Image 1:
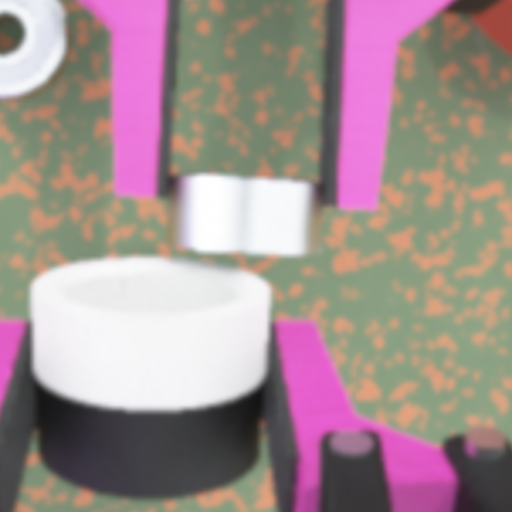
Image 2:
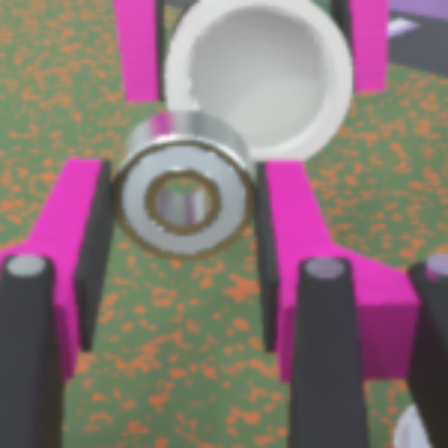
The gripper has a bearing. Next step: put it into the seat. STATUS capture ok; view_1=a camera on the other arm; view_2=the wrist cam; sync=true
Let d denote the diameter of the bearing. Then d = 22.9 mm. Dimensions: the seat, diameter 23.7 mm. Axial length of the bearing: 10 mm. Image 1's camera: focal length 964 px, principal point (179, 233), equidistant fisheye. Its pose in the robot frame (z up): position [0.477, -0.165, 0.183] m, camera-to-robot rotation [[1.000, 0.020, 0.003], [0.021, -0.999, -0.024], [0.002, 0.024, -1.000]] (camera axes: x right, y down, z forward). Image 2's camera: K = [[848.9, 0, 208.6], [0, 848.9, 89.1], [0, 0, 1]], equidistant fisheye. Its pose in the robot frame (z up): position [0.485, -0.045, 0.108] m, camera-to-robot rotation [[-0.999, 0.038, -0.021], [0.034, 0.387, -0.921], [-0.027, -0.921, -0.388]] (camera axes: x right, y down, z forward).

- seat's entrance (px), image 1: (150, 286)
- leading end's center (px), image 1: (242, 247)
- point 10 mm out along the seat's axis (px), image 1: (151, 212)
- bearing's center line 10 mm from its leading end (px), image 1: (246, 180)
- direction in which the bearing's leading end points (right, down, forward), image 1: [-0.06, 1.00, 0.04]
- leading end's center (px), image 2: (184, 172)
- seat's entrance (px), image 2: (259, 81)
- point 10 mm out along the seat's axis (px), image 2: (265, 94)
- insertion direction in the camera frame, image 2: [-0.03, -0.21, 0.98]
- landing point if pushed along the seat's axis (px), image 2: (184, 168)
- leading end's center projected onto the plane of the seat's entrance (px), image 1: (241, 262)
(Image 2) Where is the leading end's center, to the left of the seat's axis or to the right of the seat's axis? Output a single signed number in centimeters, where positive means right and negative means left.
-1.26
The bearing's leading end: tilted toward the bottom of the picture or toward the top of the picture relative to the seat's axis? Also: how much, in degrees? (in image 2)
up, 10°
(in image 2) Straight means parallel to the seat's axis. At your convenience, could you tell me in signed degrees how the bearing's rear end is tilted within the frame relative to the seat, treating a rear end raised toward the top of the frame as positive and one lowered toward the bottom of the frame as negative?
-10°
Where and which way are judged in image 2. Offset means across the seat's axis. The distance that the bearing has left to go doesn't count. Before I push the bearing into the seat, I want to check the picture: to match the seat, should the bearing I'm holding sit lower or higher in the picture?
higher
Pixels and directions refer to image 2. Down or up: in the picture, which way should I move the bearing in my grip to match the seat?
up
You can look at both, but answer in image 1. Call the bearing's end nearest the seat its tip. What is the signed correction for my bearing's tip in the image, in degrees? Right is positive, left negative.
2°
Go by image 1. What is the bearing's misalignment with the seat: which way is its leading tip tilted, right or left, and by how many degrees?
Left, 2 degrees
